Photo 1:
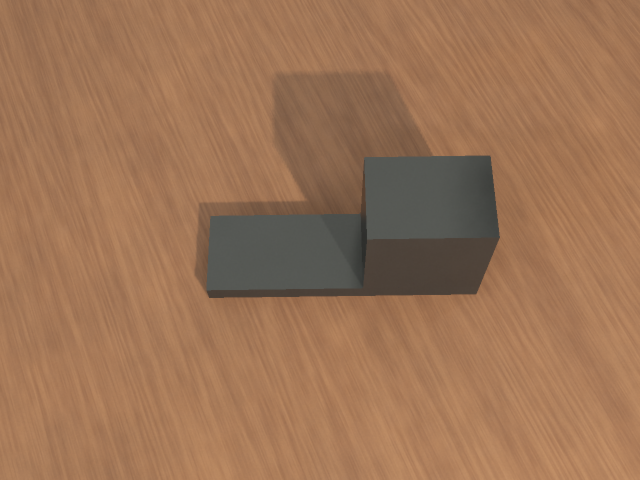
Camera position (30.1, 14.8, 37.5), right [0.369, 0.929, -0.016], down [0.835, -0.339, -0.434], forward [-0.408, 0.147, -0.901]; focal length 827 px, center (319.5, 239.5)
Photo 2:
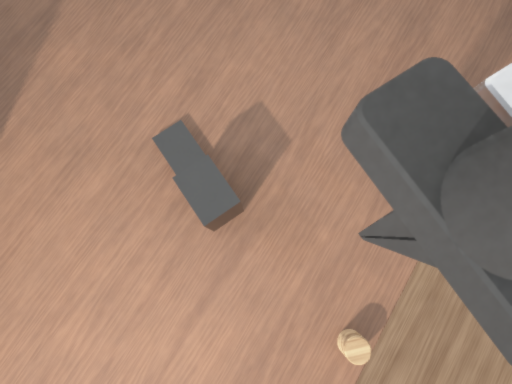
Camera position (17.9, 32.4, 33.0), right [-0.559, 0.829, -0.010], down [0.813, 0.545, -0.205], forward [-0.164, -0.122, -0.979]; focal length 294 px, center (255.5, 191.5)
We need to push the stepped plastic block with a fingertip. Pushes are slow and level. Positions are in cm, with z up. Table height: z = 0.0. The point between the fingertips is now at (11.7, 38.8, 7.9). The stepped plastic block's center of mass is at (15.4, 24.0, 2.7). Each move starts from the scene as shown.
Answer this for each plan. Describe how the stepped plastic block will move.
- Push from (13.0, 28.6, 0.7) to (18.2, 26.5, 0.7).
It slides, and turns clockwise by about 40° (seen from above).
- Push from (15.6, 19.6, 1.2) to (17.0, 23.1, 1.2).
It slides, and turns counterclockwise by about 10° (seen from above).
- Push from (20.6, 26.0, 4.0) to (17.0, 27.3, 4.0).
It slides, and turns counterclockwise by about 20° (seen from above).
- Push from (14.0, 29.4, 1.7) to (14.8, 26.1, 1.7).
It slides, and turns clockwise by about 10° (seen from above).
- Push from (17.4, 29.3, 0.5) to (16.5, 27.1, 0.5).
It slides along with almost no turn.
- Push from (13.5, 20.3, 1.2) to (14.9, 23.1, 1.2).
It slides along with almost no turn.
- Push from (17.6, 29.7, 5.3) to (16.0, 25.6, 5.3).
It slides along with almost no turn.
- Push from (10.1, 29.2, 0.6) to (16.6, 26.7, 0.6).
It slides, and turns clockwise by about 25° (seen from above).
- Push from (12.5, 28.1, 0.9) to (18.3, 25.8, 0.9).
It slides, and turns clockwise by about 40° (seen from above).
